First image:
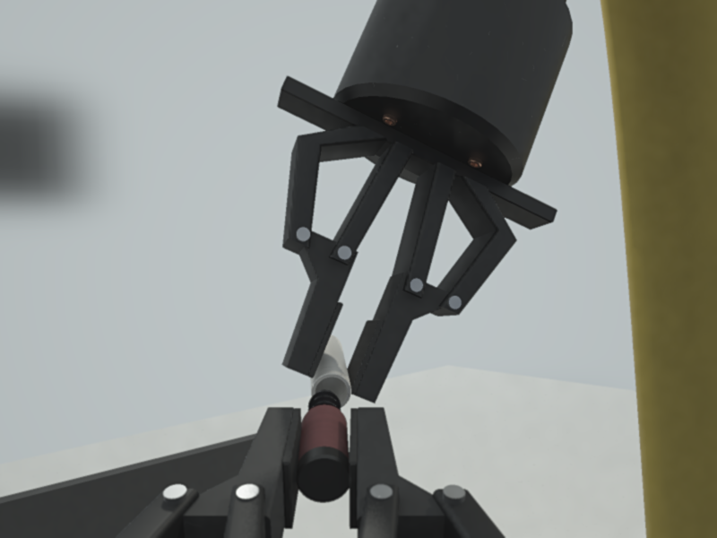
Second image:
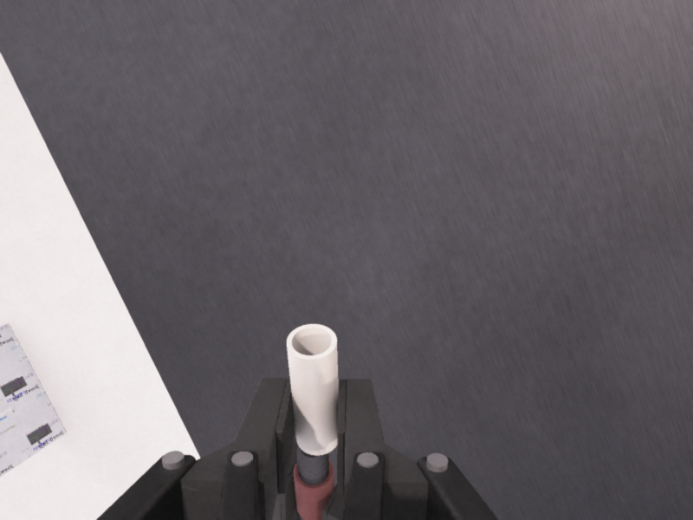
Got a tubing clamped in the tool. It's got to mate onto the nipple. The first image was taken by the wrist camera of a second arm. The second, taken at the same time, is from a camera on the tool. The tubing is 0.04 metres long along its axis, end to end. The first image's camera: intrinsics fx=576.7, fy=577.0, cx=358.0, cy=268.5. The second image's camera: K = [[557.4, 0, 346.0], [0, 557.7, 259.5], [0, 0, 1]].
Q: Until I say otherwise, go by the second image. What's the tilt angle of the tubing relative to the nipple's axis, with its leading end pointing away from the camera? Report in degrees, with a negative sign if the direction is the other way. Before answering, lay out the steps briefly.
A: Leading end at [318, 437]
30 mm back along its center line: [313, 367]
If it were straight, that would be at [315, 373]
The difference has a component of 5.9 px away from the camera
At about 2.91 px/mm, that's 5.9 / 2.91 = 2.0 mm
Its rear end leans asin(2.0 / 30) = 4° that way, so its leading end points towards the camera
Answer: -4
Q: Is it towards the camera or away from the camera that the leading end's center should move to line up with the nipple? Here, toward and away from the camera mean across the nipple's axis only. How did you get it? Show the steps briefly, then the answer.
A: The second image: leading end at [318, 437], nipple at [312, 445]
The first image: leading end at [331, 392], nipple at [324, 400]
Let g be the gap along the axis, d the offset away from the second image's camera, and s the offset to the right in the second image
s ≈ 1.9 mm
In the second image it looks 2.4 mm out along the axis: 0.53 g + 0.85 d - 0.01 s = 2.4
In the first image it looks 2.7 mm out along the axis: 0.47 g - 0.77 d - 0.44 s = 2.7
Solving: g = 6.0 mm, d = -0.9 mm
Answer: away
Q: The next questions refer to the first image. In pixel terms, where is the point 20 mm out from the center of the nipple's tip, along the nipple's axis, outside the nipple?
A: [324, 373]
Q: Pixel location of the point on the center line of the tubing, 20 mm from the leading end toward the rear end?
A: [328, 369]
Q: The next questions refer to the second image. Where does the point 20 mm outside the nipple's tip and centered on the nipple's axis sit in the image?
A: [310, 406]
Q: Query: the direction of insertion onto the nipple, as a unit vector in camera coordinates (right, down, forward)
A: [-0.01, 0.77, 0.64]
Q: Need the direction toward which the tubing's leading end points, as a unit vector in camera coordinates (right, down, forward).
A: [0.01, 0.81, 0.58]
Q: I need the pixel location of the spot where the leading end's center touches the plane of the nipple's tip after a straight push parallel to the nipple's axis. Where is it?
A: [318, 448]
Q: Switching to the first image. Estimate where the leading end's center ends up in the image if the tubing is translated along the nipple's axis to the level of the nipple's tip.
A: [331, 401]
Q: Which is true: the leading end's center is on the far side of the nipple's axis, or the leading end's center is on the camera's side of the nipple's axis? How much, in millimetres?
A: 0.1 mm to the far side
